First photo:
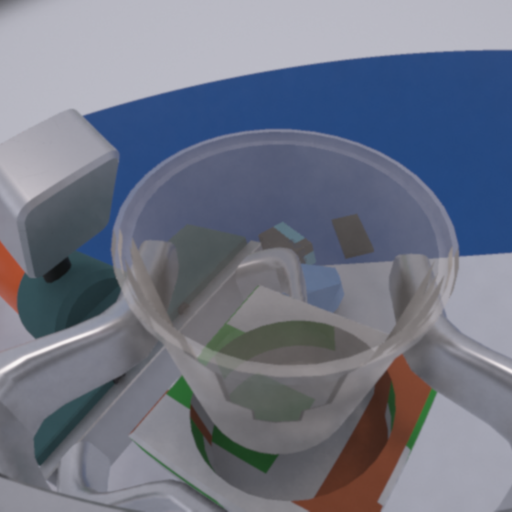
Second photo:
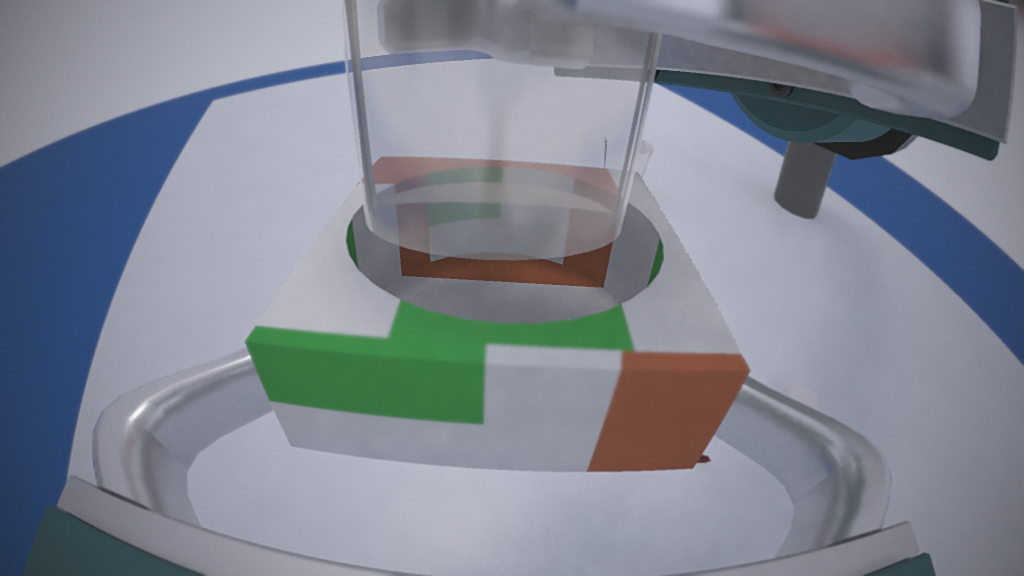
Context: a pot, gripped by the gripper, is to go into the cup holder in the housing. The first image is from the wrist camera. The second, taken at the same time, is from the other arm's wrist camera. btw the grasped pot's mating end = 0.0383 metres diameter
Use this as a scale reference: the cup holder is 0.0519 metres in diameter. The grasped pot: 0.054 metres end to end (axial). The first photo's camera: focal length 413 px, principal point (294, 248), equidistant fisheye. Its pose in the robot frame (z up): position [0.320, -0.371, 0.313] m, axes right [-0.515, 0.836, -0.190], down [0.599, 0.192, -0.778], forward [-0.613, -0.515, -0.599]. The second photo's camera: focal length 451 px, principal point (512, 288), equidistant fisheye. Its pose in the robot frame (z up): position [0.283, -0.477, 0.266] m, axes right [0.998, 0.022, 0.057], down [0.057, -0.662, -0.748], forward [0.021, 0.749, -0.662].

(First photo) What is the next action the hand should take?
Swing the pot's back end 7.8 degrees to the left and 6.4 degrees further from the camera, pivoting on its leading end. Then guide it straight in.

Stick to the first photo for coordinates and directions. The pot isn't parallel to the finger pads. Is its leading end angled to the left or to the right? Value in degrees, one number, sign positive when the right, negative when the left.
-0.3
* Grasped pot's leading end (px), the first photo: (277, 380)
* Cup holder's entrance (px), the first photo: (290, 400)
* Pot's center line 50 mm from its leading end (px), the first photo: (286, 233)
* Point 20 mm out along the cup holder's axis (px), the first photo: (280, 356)
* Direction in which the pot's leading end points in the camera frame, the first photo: [-0.06, 0.70, 0.71]
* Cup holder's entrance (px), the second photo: (506, 221)
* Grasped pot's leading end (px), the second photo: (494, 213)
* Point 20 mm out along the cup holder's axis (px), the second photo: (514, 100)
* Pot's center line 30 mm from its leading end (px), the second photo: (502, 12)
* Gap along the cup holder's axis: 3.4 mm
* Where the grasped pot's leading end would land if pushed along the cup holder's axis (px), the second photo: (493, 233)
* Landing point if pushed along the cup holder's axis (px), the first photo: (279, 387)

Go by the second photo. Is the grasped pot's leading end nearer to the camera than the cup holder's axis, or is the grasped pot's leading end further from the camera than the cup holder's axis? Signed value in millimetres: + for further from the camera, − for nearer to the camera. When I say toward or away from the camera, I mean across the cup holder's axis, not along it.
-4.5

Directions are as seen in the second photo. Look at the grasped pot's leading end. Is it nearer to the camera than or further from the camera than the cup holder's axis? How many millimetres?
Nearer, 4.5 mm

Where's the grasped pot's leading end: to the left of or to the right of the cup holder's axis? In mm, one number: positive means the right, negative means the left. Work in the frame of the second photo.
-2.0

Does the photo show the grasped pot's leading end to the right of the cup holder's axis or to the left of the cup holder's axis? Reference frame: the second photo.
Left
